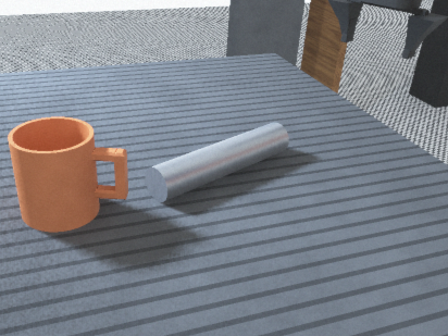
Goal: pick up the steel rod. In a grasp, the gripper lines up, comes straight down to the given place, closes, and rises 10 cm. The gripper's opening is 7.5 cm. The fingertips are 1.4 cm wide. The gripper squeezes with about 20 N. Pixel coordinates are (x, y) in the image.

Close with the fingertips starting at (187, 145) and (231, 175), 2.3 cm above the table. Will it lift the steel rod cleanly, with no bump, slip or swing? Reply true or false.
false
